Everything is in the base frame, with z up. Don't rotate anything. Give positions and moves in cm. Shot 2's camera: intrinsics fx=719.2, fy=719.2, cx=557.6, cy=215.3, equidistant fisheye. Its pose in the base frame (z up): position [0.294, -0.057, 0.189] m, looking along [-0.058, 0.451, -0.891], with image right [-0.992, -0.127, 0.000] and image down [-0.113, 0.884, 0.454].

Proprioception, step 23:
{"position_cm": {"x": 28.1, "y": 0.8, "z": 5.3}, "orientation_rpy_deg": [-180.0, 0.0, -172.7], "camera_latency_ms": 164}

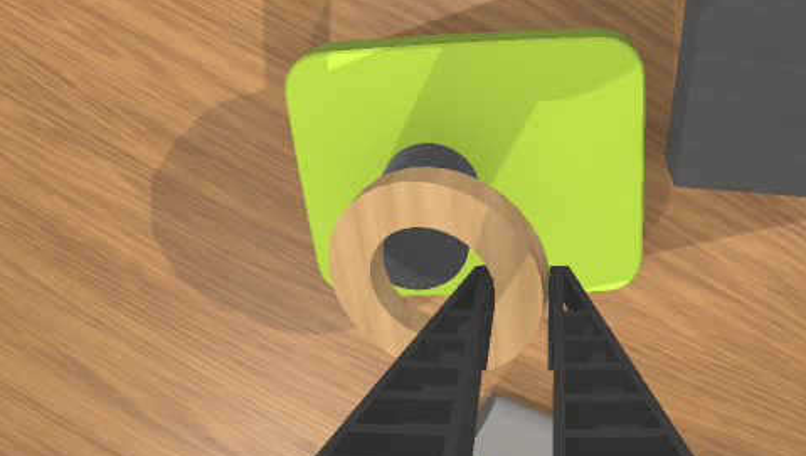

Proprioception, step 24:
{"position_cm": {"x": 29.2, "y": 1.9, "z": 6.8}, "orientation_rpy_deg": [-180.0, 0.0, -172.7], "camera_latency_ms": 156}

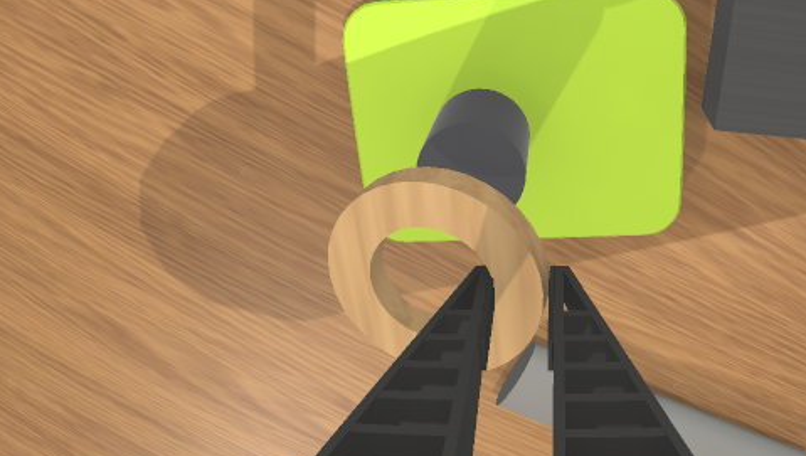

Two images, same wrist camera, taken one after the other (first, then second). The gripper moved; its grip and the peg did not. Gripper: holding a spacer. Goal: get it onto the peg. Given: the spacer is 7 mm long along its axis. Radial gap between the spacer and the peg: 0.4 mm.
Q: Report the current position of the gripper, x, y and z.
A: {"x": 29.2, "y": 1.9, "z": 6.8}
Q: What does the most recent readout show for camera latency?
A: 156 ms
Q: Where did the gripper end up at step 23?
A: {"x": 28.1, "y": 0.8, "z": 5.3}
